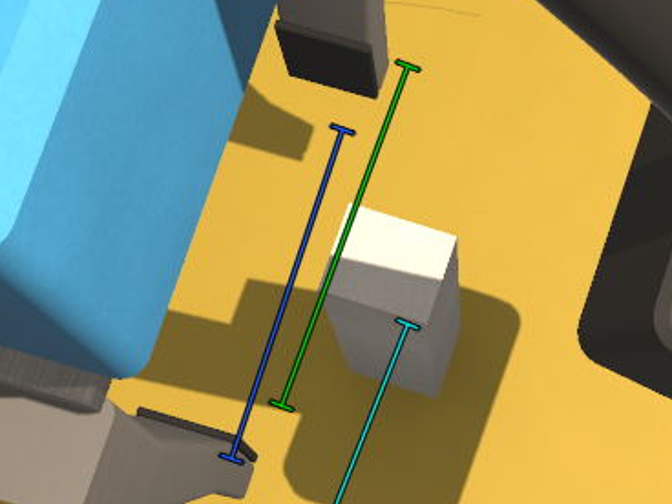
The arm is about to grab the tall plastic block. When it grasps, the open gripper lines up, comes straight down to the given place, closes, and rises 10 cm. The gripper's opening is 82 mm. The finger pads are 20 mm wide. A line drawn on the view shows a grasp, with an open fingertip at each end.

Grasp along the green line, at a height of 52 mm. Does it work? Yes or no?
Yes
